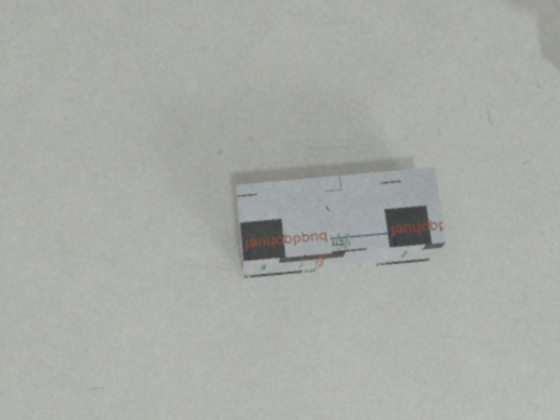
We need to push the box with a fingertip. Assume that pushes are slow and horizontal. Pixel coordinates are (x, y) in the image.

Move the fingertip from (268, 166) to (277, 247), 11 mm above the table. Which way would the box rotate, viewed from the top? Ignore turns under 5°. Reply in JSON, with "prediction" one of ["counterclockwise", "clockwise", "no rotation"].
{"prediction": "counterclockwise"}
